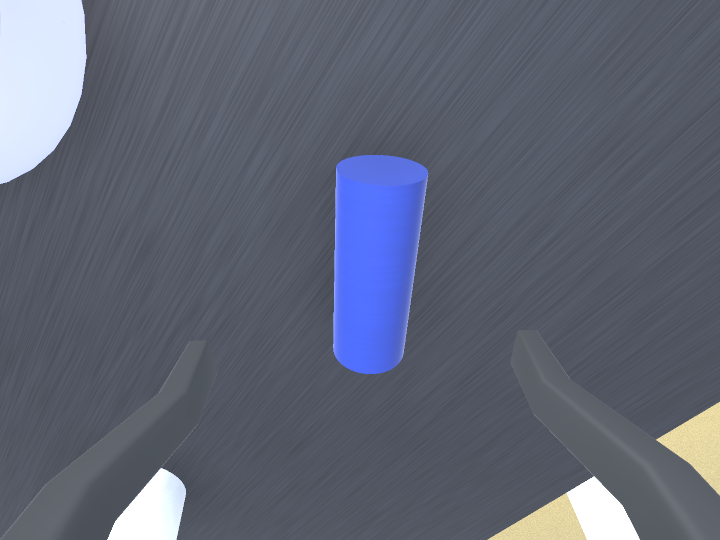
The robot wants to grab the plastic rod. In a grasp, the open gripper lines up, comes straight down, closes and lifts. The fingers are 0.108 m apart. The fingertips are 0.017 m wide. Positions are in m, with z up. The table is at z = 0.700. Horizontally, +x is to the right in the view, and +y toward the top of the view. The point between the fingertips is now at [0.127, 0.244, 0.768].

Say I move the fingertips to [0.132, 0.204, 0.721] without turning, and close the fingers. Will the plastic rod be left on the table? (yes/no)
no

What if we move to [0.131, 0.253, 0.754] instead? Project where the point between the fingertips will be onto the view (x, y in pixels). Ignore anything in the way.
[372, 308]

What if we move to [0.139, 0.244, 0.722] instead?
[387, 281]

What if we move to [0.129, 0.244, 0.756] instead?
[367, 330]

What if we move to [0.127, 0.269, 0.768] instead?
[363, 296]

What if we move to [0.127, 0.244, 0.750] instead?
[362, 321]

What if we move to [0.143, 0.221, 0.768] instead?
[403, 396]

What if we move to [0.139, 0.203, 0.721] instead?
[383, 348]

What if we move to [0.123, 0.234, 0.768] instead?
[352, 372]
